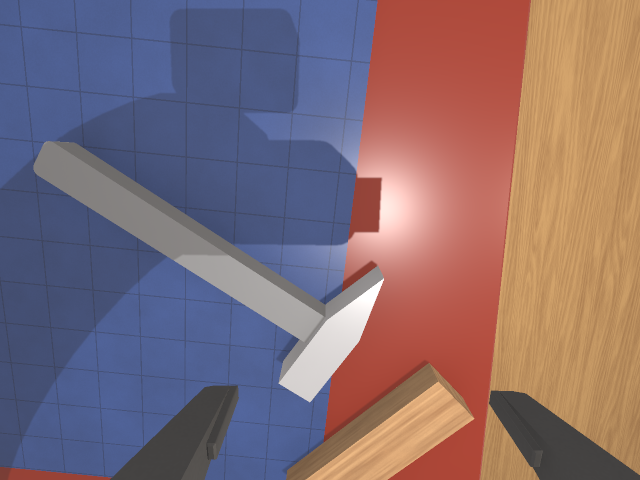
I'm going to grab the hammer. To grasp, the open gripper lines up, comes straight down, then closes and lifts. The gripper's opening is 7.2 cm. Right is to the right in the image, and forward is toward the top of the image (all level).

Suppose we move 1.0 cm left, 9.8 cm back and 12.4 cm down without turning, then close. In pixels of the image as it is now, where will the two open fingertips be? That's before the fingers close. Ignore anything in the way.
(275, 393) and (377, 395)

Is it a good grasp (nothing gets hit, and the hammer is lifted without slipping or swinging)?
No.

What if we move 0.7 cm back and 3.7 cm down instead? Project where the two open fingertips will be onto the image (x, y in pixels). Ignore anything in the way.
(262, 345) and (444, 348)

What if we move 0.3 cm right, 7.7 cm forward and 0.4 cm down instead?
(238, 111) and (533, 113)

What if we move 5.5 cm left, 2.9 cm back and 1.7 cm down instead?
(103, 426) and (303, 431)

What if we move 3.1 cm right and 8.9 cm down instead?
(336, 281) and (470, 283)
